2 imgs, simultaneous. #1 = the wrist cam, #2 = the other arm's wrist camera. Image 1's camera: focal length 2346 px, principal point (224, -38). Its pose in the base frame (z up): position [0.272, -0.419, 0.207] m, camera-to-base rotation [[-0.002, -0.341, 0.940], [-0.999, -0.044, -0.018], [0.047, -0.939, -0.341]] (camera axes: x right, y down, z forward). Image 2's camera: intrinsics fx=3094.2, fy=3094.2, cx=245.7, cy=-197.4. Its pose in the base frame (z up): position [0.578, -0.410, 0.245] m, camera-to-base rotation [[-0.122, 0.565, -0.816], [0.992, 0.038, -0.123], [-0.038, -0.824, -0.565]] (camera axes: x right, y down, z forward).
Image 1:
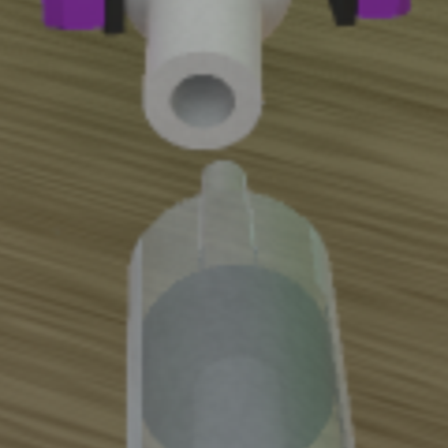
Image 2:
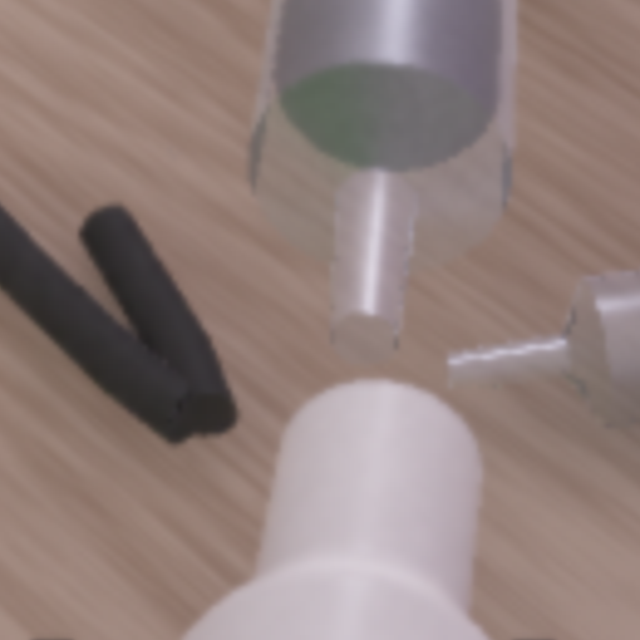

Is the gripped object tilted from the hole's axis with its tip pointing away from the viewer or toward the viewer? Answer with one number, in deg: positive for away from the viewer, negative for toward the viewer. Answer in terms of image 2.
6

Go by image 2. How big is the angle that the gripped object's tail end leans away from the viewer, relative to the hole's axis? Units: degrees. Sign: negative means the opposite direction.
-6

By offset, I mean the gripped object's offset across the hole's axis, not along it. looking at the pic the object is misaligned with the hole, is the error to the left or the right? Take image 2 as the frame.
to the left

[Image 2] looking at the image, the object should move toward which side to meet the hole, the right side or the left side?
the right side

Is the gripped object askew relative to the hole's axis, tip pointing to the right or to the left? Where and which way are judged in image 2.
right
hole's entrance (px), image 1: (202, 101)
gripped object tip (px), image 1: (223, 180)
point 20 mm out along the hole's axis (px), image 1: (199, 239)
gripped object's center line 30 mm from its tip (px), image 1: (236, 384)
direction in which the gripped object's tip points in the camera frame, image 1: [-0.03, -0.41, 0.91]
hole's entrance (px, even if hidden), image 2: (380, 466)
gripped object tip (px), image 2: (364, 339)
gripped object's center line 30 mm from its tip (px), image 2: (391, 35)
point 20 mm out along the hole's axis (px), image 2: (410, 262)
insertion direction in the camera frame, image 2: [-0.13, 0.40, -0.91]
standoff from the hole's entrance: 12 mm
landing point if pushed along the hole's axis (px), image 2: (343, 463)
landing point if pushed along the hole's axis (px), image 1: (224, 102)
